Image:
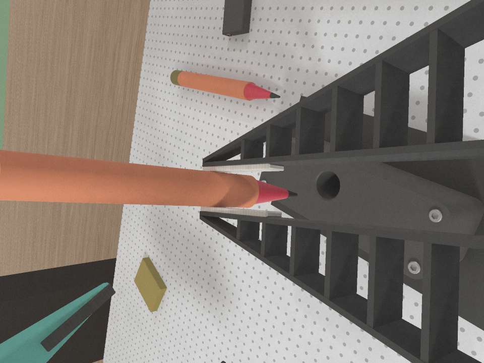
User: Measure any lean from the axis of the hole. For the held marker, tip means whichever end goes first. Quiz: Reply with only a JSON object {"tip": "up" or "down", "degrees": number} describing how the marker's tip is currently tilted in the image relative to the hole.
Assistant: {"tip": "down", "degrees": 5}
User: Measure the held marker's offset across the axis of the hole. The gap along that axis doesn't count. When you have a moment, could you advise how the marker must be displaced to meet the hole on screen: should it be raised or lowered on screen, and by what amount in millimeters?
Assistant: Raised, 4.0 mm
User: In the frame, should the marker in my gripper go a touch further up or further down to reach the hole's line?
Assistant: up
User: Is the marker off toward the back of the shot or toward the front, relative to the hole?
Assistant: Toward the back
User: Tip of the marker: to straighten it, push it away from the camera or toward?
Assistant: Away
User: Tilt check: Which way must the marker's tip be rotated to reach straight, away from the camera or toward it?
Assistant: The tip must be rotated 2° away from the camera.
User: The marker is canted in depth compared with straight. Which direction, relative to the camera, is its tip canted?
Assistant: Toward the camera
